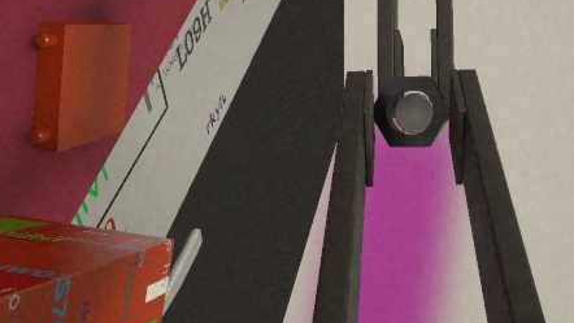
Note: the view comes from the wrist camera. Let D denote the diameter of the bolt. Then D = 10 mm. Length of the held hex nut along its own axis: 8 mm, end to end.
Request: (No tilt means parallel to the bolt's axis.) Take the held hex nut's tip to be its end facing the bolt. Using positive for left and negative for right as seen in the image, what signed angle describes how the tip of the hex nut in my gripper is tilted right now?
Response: -4°
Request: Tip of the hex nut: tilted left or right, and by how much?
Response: Right by 4°
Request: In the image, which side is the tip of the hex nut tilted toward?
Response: Right
